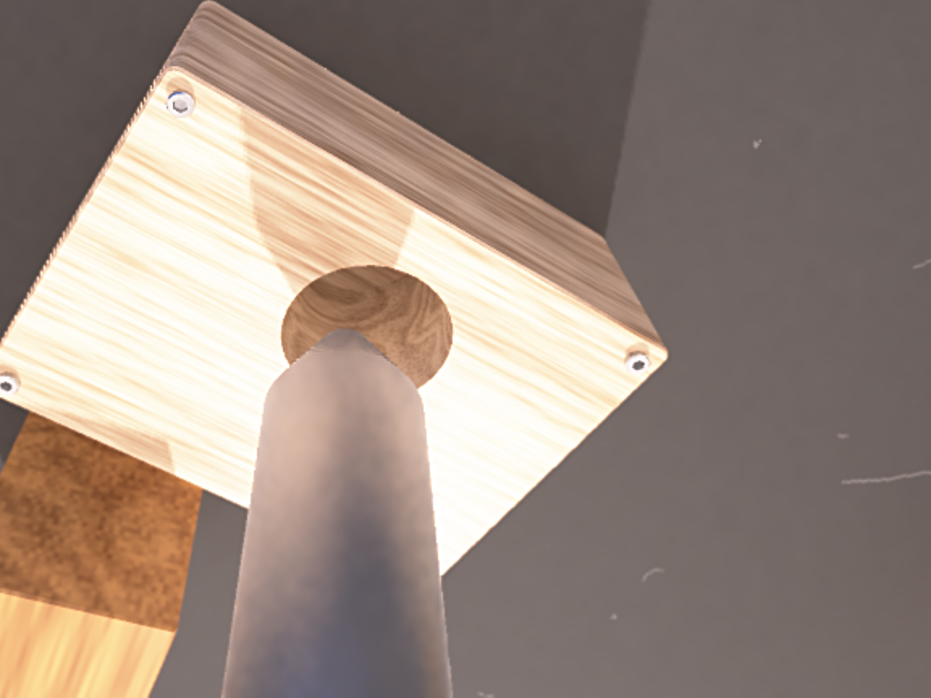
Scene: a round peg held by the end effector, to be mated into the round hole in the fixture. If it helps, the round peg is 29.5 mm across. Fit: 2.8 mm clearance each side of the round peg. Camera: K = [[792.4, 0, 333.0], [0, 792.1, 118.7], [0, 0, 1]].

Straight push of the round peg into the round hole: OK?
No. Move the round peg 4.5 mm right. Then guide it straight in.
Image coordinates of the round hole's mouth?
[366, 337]
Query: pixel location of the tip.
[345, 348]
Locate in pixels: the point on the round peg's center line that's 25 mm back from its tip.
[342, 447]
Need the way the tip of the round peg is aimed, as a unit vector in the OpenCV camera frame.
[0.03, -0.43, 0.90]
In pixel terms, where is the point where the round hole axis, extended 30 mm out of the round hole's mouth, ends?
[373, 455]
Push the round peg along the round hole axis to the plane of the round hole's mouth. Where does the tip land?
[344, 343]
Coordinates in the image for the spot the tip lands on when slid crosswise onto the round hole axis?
[367, 341]
